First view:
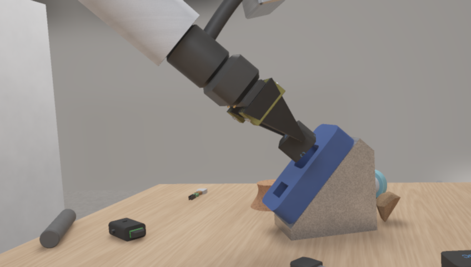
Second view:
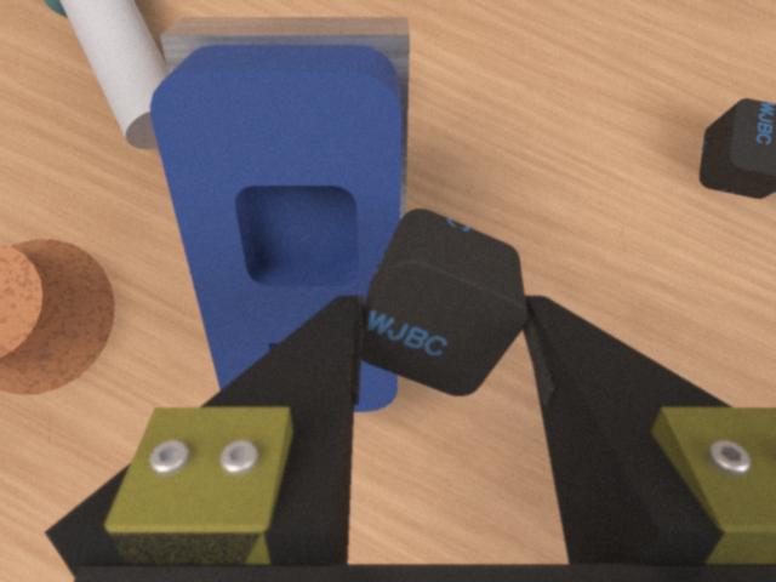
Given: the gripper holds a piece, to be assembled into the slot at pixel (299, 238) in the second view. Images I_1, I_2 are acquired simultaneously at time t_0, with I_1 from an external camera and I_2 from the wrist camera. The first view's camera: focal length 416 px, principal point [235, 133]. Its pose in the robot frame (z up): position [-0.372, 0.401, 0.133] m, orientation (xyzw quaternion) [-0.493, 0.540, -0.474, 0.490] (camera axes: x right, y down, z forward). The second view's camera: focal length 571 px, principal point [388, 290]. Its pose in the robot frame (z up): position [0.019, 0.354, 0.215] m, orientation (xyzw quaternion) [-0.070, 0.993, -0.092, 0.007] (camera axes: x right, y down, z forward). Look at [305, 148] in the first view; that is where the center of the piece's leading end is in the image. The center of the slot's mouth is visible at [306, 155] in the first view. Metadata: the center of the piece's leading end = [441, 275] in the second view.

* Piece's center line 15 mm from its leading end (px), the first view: [293, 138]
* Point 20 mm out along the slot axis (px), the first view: [291, 143]
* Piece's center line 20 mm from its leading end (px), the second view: [437, 330]
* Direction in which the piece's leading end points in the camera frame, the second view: [0.12, -0.58, 0.81]
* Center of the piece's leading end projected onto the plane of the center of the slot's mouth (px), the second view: [436, 236]
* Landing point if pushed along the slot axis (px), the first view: [319, 159]
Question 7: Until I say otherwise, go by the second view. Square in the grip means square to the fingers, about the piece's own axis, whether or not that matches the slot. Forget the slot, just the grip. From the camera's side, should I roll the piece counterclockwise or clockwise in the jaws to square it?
counterclockwise
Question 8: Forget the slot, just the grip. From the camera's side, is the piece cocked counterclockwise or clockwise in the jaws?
clockwise
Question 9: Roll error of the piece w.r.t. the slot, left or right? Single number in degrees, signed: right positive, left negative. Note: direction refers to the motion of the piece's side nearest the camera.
+22
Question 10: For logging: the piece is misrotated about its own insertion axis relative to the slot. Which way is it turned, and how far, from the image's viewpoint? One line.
clockwise 22 degrees
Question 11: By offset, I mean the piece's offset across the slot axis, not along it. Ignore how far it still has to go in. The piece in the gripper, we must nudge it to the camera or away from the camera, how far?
Away from the camera, 3.0 mm.
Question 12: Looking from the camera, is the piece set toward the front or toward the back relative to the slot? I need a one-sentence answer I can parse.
It is set toward the front.
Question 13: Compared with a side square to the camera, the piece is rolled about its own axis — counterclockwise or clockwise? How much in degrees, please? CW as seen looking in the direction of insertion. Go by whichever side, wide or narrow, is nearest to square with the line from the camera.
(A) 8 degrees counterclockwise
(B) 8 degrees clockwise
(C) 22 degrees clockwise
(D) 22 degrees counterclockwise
C
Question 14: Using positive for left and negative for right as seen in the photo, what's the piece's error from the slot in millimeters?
-34.4 mm
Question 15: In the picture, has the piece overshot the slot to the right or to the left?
It has overshot to the right.
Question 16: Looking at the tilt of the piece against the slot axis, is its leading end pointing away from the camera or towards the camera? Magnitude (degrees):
Away, 1 degree
